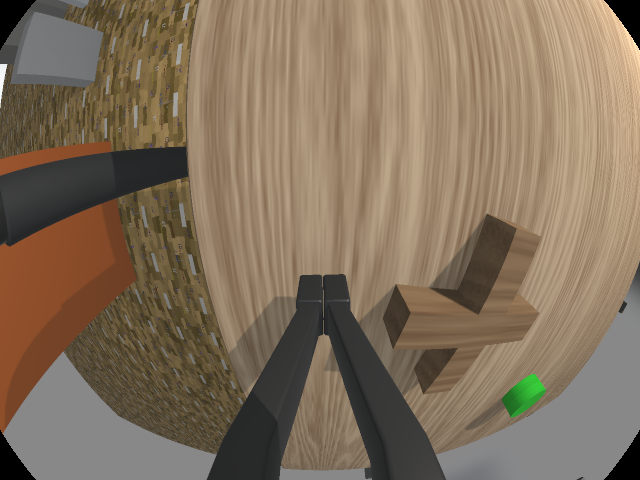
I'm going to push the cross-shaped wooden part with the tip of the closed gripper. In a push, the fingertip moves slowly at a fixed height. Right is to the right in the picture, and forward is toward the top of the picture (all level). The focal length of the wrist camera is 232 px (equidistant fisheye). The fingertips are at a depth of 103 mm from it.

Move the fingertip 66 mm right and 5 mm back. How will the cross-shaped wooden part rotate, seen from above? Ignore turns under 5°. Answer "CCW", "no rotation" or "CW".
CW

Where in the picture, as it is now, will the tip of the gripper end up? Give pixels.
(450, 294)
